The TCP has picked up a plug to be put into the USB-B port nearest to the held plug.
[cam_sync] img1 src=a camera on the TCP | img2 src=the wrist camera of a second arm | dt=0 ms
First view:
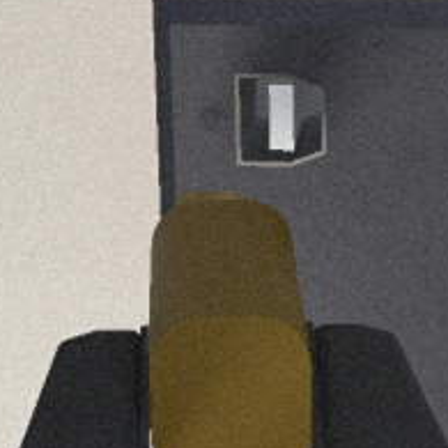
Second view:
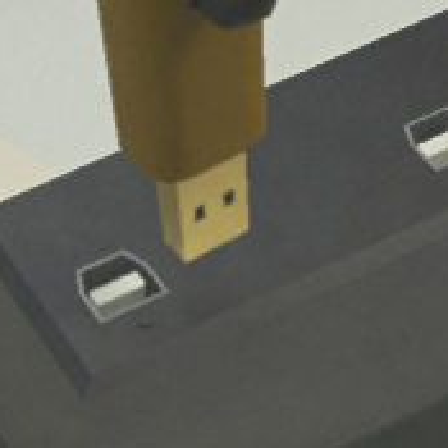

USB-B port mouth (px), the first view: (280, 120)
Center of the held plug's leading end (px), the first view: (219, 231)
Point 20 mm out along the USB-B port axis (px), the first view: (253, 201)
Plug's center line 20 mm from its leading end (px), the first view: (224, 307)
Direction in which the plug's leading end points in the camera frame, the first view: [-0.01, -0.30, 0.96]
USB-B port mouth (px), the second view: (117, 283)
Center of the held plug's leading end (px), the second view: (200, 230)
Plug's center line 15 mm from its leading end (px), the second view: (189, 112)
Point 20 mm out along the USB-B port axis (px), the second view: (121, 149)
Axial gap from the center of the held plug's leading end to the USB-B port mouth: 8.7 mm
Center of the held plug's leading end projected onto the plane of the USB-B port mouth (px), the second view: (193, 284)
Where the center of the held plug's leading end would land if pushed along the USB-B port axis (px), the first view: (232, 195)
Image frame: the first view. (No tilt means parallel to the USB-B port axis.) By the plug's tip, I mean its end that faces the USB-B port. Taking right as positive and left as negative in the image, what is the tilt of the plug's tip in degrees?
-7°
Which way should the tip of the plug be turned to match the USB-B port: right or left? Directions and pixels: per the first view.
Right
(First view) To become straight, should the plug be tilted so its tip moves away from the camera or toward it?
It should be tilted so its tip moves toward the camera.
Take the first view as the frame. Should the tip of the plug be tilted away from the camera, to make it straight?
No
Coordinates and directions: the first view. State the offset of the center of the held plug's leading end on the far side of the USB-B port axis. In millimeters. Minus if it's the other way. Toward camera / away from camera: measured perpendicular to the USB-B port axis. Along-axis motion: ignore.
8.8
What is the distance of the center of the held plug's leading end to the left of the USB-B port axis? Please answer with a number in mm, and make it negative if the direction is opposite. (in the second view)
-9.0
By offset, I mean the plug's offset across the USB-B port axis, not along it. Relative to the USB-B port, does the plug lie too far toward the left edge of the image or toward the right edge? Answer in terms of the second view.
It lies too far toward the right edge.
